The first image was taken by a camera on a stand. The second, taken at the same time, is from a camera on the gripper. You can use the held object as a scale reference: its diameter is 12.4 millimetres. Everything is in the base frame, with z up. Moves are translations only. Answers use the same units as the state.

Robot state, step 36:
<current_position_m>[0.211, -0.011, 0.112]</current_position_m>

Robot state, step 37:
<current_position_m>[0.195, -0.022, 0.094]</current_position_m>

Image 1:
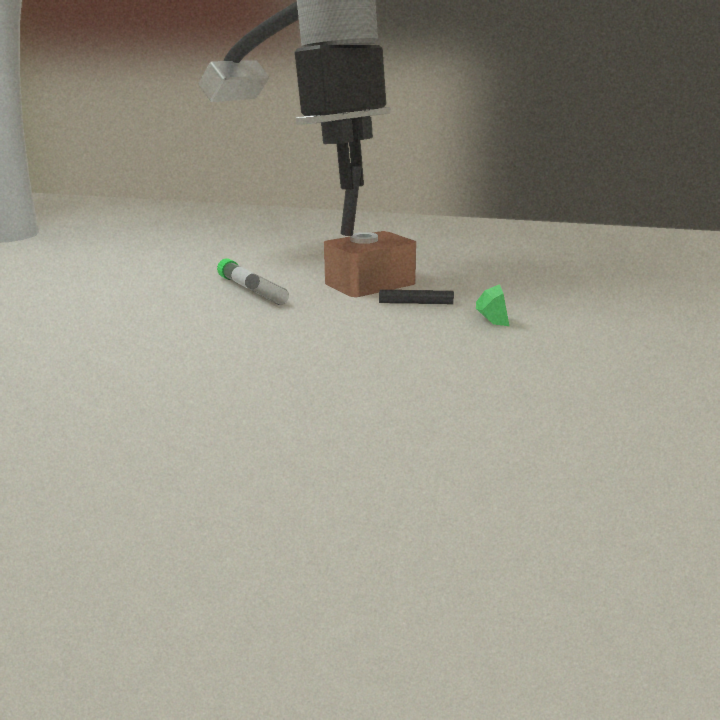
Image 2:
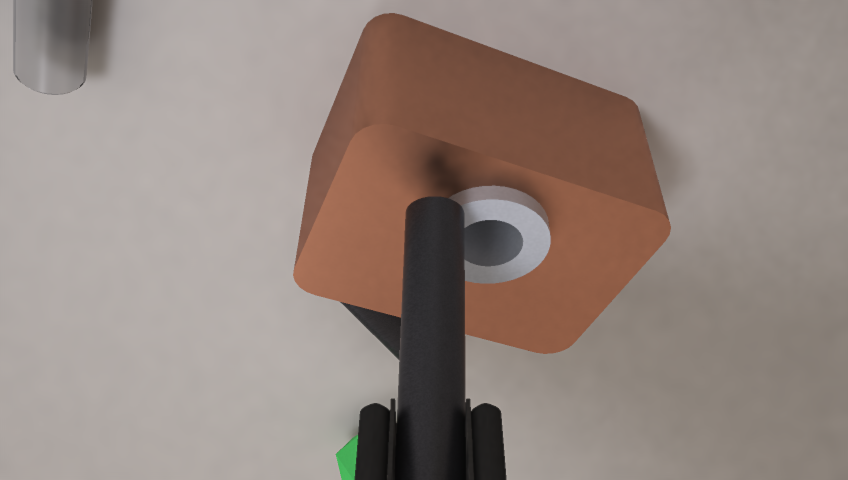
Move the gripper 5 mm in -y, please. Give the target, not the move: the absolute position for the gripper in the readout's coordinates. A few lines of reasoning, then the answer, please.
Now at [0.195, -0.022, 0.094]
Move by [0.000, -0.005, 0.000]
x: 0.195 + 0.000 = 0.195
y: -0.022 - 0.005 = -0.027
z: 0.094 + 0.000 = 0.094
So: [0.195, -0.027, 0.094]
